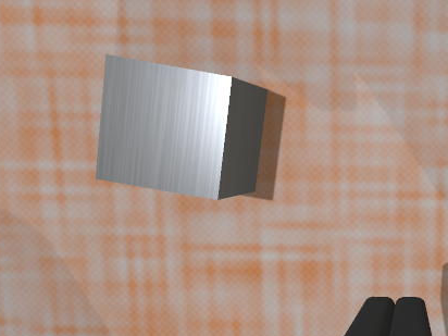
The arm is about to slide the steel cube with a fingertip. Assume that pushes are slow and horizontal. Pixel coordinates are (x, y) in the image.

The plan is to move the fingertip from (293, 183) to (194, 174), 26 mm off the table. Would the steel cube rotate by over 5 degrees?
Yes
